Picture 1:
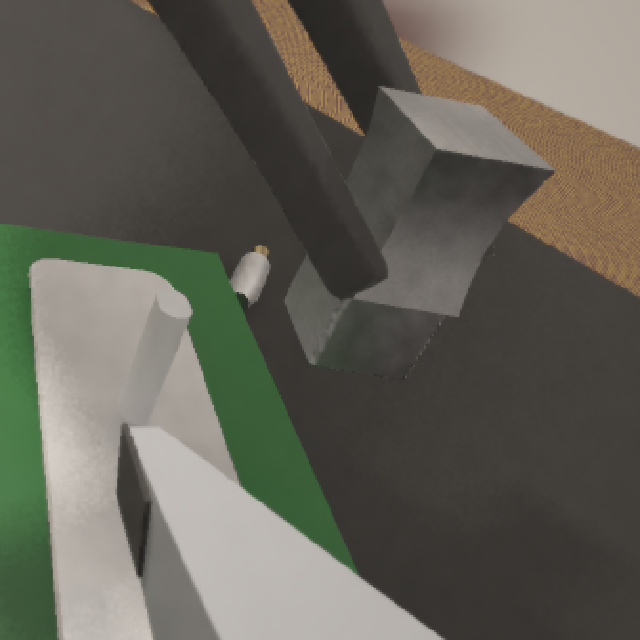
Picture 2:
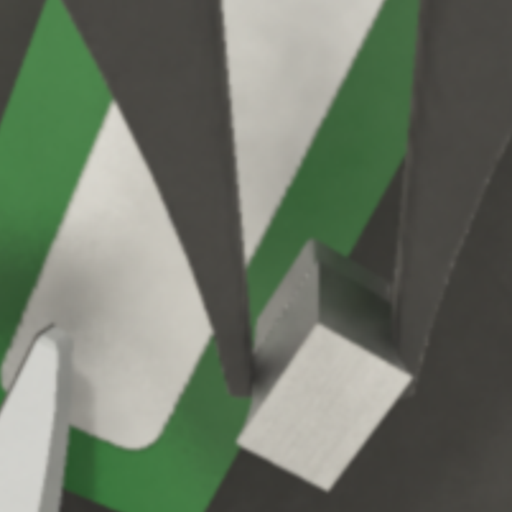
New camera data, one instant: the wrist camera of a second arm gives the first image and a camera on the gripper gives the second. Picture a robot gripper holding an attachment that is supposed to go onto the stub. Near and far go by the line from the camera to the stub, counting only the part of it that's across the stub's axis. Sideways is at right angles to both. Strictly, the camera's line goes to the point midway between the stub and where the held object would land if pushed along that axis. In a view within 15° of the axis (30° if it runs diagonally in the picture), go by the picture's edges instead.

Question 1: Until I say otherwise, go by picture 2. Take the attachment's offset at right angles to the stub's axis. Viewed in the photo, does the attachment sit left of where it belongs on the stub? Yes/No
No
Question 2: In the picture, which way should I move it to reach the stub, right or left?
left
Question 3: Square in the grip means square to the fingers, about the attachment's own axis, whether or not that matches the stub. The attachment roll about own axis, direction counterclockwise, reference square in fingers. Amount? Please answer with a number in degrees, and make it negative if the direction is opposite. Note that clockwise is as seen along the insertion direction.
-32
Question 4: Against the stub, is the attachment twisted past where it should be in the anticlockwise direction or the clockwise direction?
clockwise
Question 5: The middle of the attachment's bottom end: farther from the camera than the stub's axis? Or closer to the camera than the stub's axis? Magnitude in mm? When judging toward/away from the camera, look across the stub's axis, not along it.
farther, 14.1 mm
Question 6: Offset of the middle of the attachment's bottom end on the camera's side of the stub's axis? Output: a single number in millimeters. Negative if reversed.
-14.1
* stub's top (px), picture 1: [174, 303]
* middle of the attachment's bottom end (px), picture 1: [341, 338]
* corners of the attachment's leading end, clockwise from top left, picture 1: [282, 298], [370, 314], [406, 382], [308, 365]
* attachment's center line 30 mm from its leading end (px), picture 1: [427, 185]
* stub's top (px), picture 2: [184, 208]
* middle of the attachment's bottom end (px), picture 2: [322, 303]
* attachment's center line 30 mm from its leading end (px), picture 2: [322, 380]
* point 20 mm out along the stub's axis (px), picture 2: [171, 250]
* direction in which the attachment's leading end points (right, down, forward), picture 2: [0.00, -0.52, 0.85]
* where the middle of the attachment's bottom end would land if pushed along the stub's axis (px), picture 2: [322, 302]
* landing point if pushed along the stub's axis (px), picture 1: [340, 340]
